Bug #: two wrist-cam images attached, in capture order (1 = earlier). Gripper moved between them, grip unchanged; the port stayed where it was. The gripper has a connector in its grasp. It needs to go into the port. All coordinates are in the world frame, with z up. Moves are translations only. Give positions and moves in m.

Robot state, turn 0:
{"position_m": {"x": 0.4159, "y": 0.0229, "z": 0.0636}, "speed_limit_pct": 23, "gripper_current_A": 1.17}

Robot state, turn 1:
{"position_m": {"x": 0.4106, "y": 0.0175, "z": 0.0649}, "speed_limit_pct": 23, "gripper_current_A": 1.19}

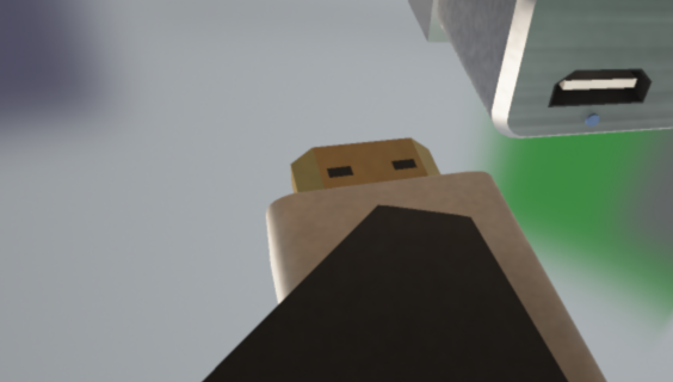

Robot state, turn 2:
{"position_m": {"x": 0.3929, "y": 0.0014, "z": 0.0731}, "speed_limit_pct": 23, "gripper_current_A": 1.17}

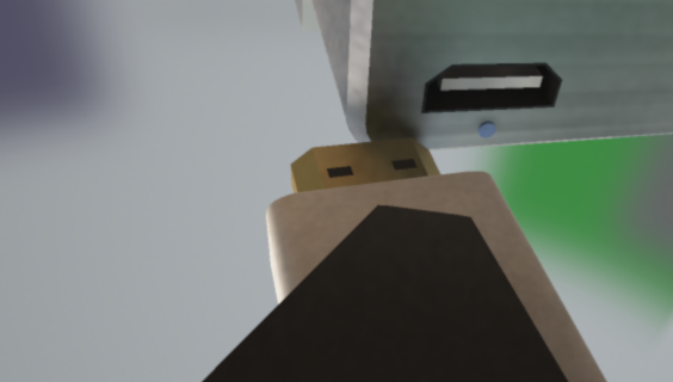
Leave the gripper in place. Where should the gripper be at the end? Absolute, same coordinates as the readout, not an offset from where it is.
{"x": 0.3929, "y": 0.0014, "z": 0.0731}
